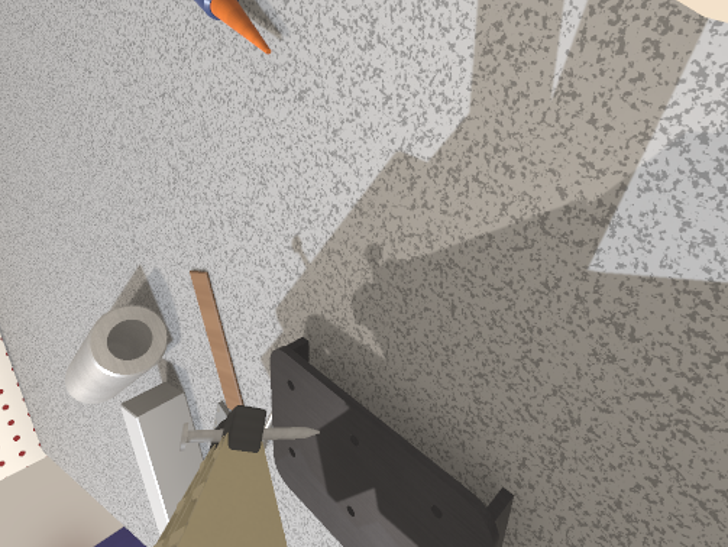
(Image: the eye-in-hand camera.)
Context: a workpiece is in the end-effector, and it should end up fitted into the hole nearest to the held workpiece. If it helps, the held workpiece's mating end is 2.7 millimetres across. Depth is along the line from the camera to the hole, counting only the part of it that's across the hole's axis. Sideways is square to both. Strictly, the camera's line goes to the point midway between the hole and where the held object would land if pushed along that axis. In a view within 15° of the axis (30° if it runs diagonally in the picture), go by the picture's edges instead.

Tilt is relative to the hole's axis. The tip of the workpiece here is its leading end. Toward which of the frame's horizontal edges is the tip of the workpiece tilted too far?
Toward the bottom edge

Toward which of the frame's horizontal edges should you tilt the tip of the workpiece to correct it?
Toward the top edge

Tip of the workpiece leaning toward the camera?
Yes

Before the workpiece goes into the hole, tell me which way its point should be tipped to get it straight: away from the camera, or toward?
Away

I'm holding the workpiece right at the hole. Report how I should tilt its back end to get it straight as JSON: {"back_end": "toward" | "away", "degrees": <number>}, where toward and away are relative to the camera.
{"back_end": "toward", "degrees": 6}

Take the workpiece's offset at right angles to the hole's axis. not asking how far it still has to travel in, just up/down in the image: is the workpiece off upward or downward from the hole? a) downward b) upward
b
